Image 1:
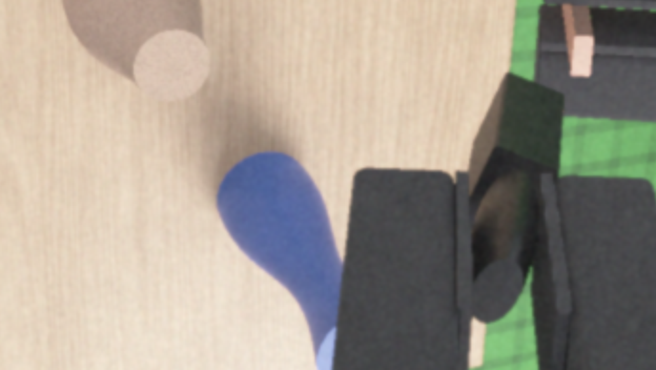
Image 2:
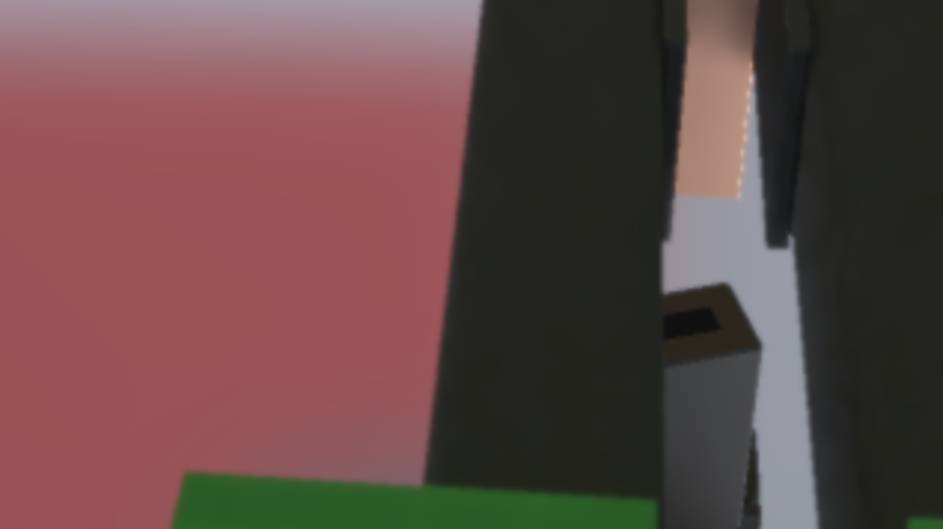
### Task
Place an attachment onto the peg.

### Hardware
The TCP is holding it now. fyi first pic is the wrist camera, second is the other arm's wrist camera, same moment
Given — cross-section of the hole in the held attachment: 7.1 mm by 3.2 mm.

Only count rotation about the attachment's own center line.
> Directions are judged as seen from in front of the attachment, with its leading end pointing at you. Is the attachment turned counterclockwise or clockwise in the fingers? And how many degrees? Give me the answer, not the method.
counterclockwise, 19°

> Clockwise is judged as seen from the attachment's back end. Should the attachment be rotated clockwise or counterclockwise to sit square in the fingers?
counterclockwise

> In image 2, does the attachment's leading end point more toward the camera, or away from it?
toward
